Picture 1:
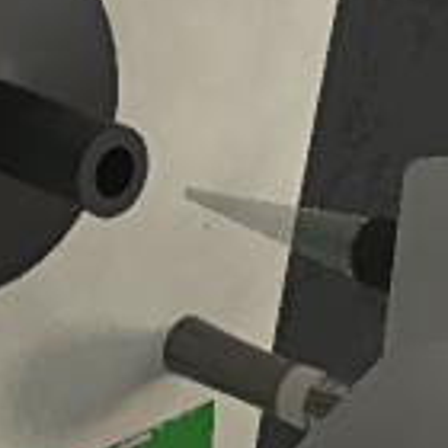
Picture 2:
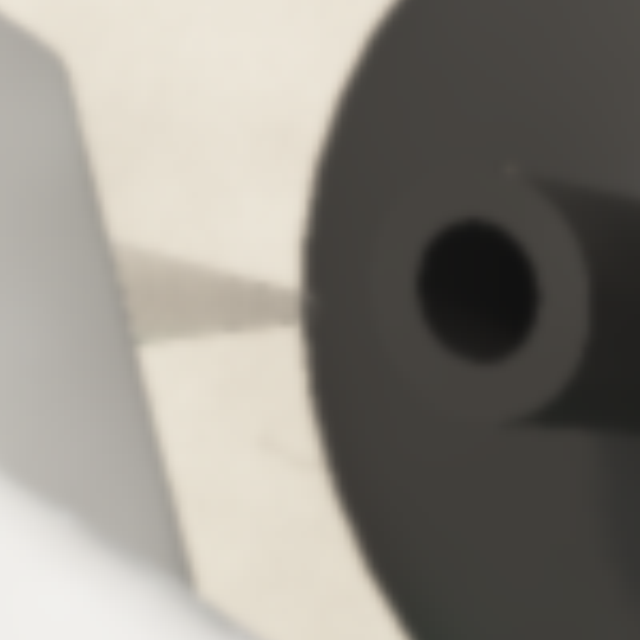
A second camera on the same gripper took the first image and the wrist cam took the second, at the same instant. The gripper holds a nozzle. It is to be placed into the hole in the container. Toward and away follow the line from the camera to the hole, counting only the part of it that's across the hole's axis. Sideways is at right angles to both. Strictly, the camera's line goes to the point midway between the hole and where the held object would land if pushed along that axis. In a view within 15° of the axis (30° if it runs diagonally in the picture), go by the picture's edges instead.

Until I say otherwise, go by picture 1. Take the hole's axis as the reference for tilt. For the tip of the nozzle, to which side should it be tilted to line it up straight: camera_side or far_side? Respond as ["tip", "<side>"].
["tip", "camera_side"]

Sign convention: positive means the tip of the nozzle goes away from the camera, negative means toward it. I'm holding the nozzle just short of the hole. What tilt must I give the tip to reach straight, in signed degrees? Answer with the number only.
-2

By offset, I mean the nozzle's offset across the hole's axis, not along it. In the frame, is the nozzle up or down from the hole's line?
It's up from the line in the frame.

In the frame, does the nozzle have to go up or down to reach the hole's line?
It has to go down in the frame.

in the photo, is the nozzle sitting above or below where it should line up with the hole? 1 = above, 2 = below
1

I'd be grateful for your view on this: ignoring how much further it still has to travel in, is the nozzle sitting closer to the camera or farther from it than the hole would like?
closer
